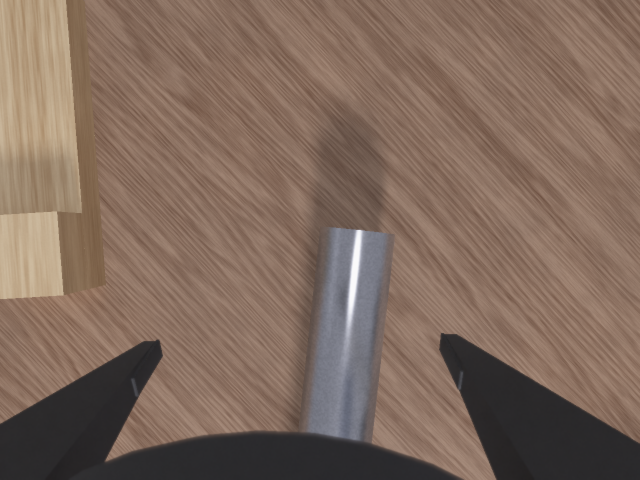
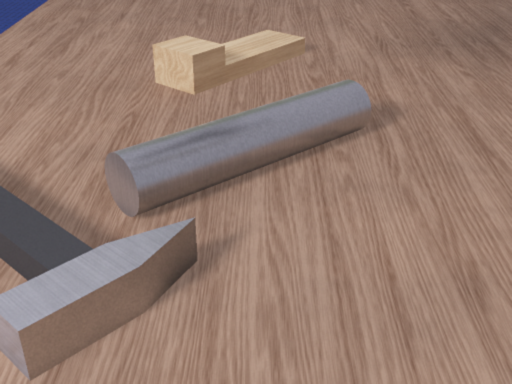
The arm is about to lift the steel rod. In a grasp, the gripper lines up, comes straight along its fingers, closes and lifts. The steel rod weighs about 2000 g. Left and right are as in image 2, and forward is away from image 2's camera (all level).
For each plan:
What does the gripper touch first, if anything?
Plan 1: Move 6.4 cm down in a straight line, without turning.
Nothing
